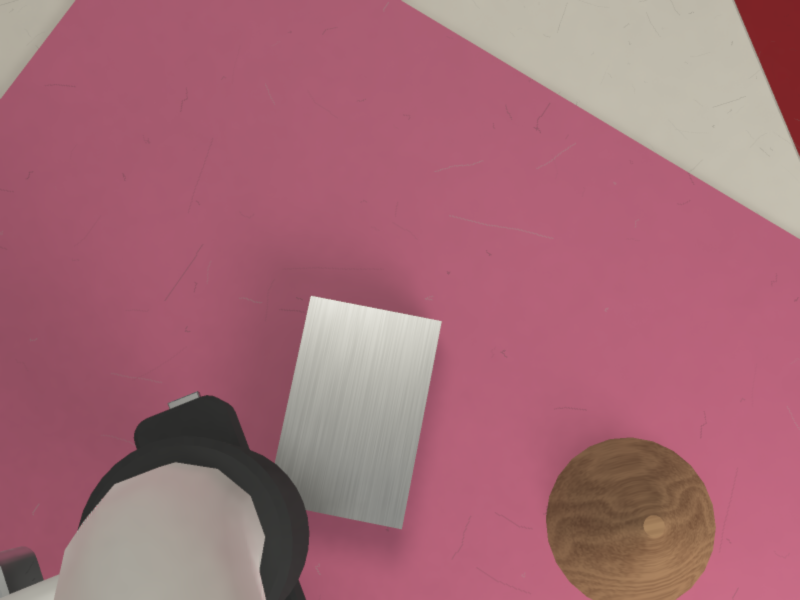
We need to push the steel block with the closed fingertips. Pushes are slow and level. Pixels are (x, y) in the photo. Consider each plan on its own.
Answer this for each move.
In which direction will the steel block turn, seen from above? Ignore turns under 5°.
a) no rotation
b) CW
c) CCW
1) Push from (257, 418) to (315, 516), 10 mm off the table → c
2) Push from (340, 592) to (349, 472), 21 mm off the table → a
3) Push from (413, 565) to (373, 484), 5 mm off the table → a
